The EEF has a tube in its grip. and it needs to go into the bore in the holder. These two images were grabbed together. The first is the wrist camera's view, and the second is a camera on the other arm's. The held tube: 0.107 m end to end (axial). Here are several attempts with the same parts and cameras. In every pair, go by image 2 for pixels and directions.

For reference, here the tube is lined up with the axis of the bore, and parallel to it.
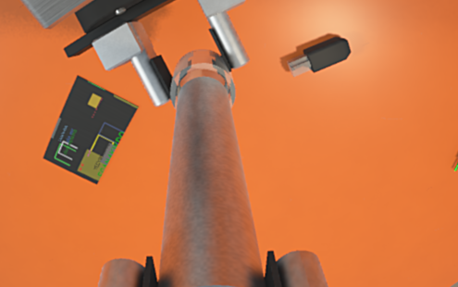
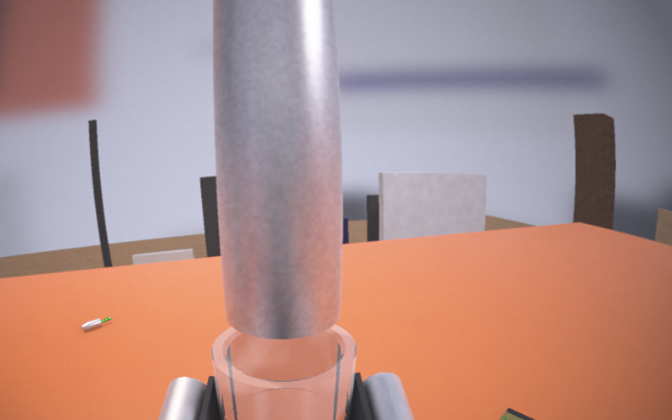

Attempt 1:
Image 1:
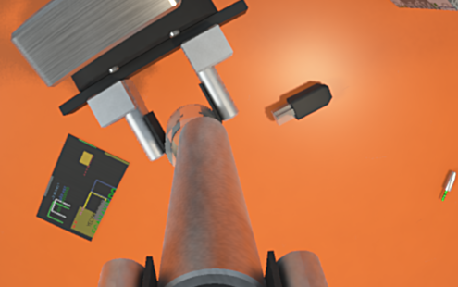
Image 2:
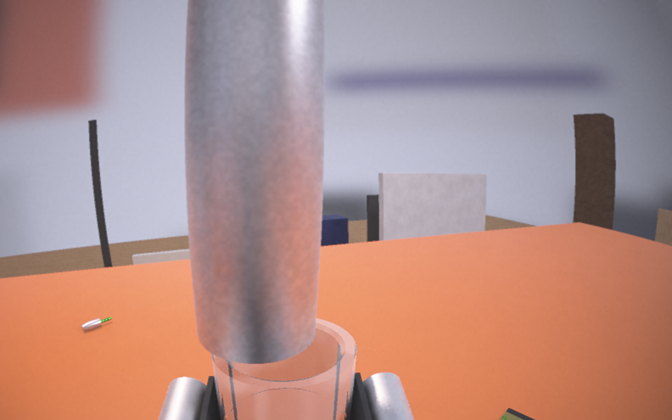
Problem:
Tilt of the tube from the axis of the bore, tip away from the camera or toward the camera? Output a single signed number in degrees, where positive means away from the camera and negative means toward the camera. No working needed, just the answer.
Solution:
+4
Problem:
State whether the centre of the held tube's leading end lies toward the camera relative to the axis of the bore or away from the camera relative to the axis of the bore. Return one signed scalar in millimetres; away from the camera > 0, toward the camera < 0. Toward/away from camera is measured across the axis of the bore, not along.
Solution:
-3.0
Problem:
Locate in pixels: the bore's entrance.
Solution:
[283, 345]
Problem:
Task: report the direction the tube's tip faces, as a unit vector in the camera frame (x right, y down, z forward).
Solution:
[-0.01, 0.95, 0.31]

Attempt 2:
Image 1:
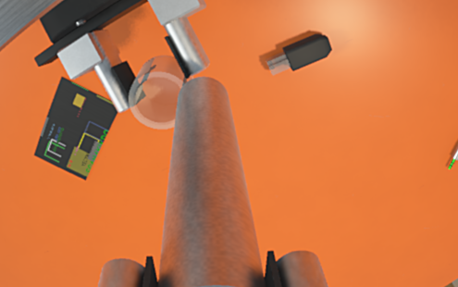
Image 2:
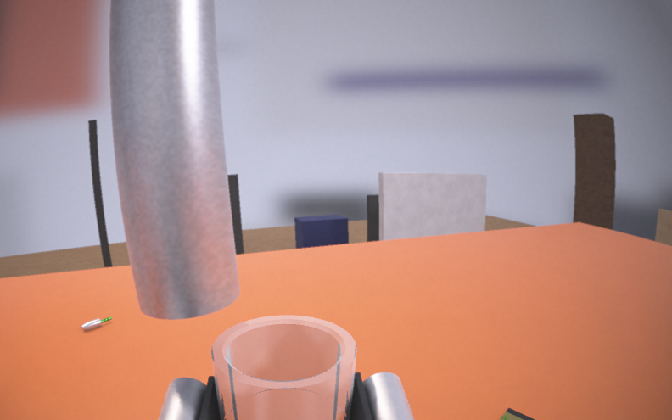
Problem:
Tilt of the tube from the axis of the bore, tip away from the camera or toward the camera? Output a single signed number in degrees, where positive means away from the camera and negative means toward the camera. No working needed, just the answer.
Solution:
0
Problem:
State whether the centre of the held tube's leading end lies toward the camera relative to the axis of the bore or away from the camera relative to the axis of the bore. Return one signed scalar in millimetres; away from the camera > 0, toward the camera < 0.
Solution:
+8.9
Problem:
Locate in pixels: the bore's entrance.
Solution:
[283, 345]
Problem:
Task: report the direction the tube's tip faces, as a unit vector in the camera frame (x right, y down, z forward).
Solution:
[0.08, 0.96, 0.25]
